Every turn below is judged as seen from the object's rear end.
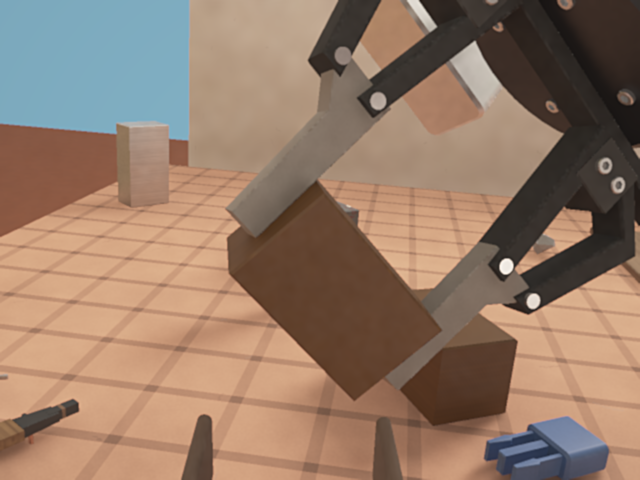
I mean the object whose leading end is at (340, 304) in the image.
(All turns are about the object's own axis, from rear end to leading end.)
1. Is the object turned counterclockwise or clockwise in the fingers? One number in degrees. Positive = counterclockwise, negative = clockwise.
0
